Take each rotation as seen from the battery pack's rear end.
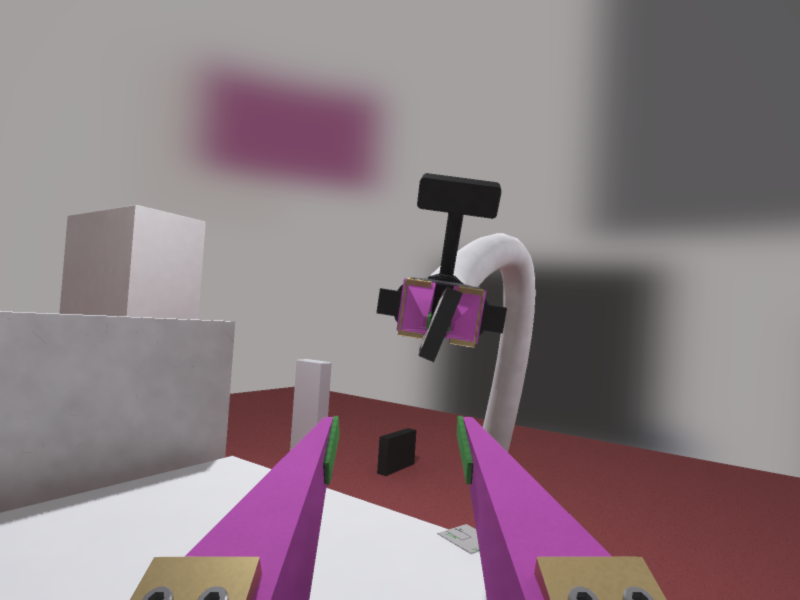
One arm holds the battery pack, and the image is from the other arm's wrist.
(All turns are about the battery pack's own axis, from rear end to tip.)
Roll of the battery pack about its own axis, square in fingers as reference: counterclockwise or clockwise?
Counterclockwise
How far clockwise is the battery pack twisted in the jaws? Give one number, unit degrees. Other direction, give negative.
-14
